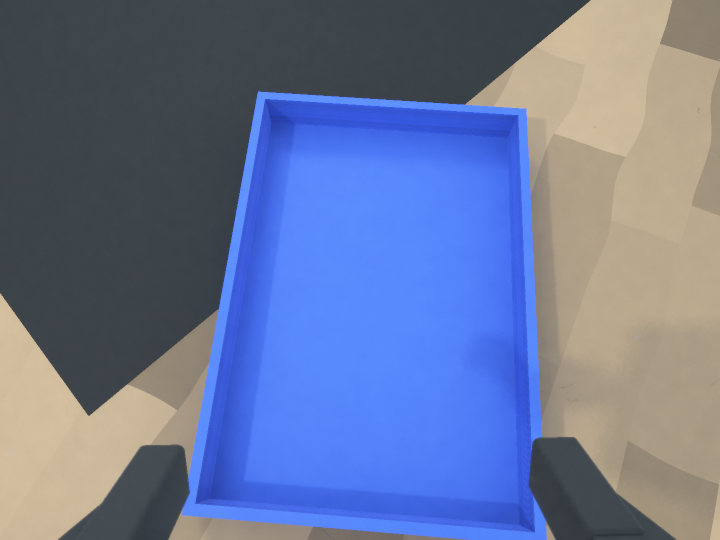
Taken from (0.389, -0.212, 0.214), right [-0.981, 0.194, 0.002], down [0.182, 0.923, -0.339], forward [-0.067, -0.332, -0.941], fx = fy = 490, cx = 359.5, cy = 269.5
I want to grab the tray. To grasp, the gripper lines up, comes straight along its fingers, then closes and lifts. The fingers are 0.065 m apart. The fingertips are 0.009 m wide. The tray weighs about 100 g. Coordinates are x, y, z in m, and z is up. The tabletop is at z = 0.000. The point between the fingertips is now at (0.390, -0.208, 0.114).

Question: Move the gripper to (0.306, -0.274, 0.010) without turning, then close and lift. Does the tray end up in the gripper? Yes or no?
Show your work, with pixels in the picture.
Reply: Open fingertips: (442, 263) and (588, 261)
Their height above the table: 0.010 m
Way in: clear.
The fingers overlap it by 0.016 m from their tips.
Width at the pads: 0.005 m
Once gripped, the pads press on it head-on.
Weight: about 100 g
Center of mass: (377, 293)
The pads can hold that.
Answer: Yes
